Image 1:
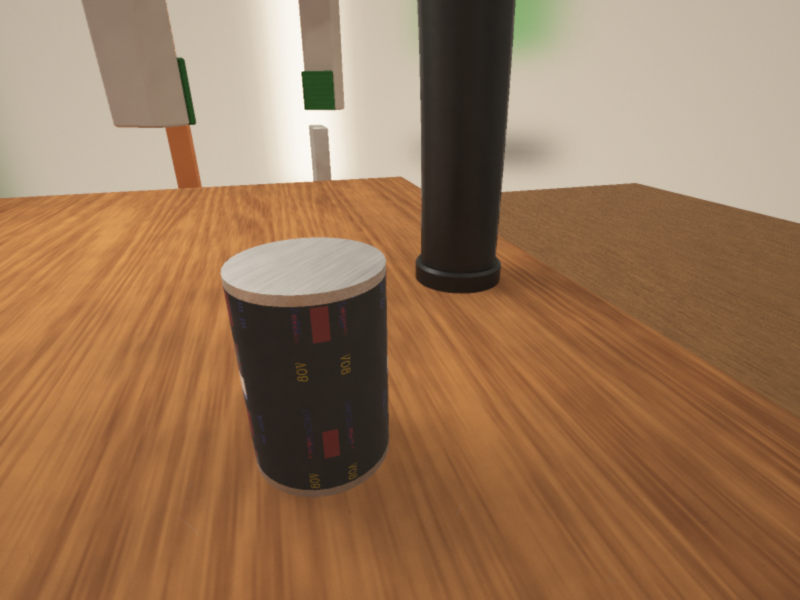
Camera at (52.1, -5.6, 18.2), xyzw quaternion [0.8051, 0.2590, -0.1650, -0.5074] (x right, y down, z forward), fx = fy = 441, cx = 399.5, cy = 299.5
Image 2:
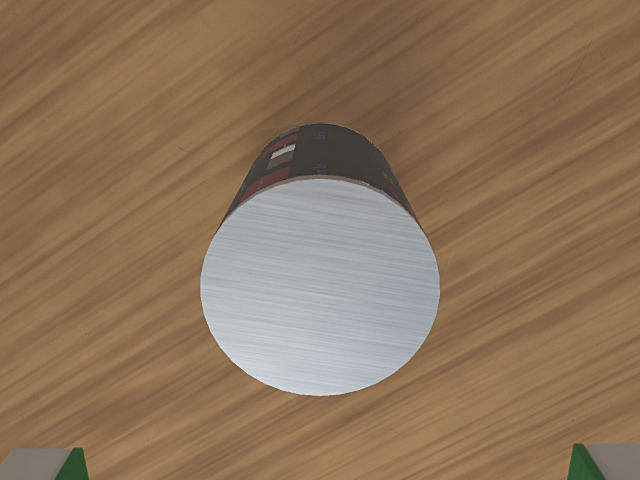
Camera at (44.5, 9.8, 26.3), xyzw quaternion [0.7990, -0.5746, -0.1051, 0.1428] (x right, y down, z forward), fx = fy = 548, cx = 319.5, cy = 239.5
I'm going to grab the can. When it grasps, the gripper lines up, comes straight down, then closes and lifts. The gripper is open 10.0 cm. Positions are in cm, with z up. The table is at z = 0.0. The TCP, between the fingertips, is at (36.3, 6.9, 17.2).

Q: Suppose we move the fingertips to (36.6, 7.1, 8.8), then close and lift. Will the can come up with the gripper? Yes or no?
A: Yes
